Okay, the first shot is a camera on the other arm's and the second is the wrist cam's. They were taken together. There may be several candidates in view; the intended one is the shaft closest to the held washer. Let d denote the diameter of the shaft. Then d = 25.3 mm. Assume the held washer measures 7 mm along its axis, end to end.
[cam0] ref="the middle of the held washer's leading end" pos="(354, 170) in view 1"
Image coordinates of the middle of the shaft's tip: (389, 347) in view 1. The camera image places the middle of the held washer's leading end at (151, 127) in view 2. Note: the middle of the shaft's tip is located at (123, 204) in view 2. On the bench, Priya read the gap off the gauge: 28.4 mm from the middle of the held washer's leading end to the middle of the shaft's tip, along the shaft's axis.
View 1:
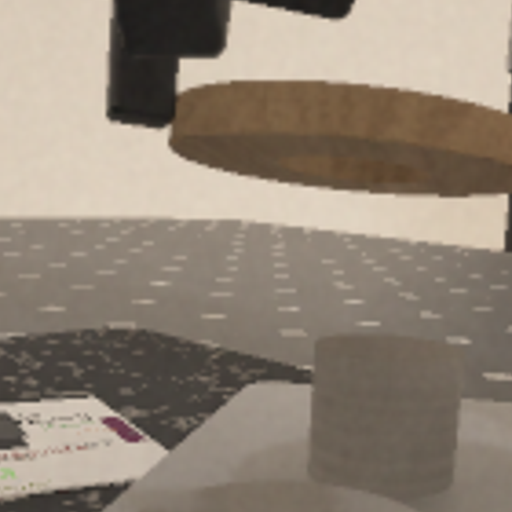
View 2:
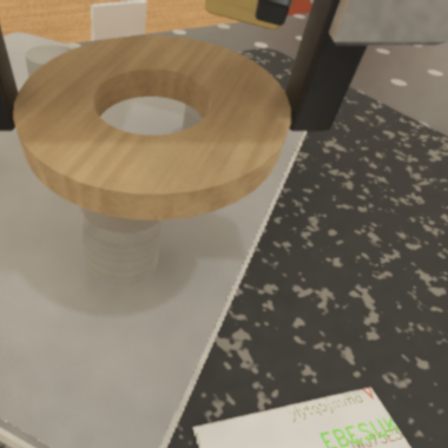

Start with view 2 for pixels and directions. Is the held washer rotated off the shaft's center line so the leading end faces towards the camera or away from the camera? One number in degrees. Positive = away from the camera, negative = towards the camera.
7
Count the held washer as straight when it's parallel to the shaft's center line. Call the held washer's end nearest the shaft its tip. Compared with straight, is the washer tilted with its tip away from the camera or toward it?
It's tilted with its tip away from the camera.
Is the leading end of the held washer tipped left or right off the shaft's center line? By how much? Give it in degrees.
4° right
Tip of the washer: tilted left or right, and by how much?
Right by 4°
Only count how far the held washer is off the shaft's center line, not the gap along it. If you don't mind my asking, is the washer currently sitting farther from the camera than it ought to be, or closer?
closer
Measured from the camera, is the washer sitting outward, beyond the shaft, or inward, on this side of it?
Inward
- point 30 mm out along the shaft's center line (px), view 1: (402, 162)
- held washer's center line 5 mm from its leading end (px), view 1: (357, 139)
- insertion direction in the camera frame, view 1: [-0.06, 0.97, 0.25]
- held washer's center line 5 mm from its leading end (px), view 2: (151, 107)
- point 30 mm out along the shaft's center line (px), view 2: (127, 105)
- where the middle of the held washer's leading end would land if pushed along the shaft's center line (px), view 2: (142, 220)
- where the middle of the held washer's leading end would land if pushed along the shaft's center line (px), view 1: (344, 339)
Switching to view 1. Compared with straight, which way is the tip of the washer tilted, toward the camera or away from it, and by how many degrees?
Toward the camera, 8°
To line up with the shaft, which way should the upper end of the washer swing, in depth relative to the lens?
Toward the lens
